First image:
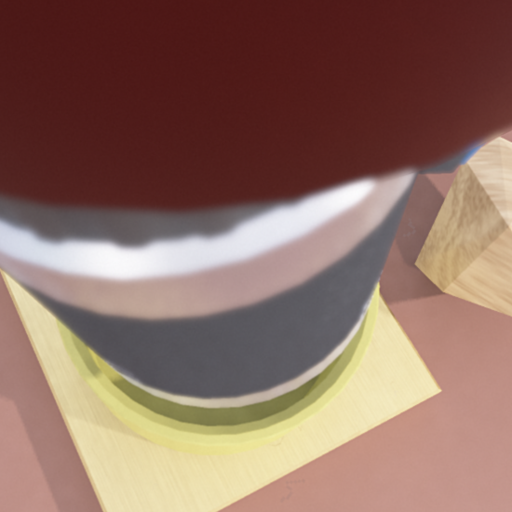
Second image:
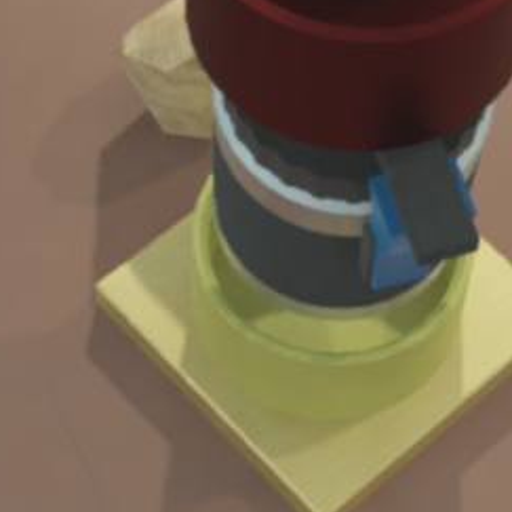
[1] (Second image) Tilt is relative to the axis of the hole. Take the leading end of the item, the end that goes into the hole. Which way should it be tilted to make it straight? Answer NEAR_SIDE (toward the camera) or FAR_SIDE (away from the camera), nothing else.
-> NEAR_SIDE
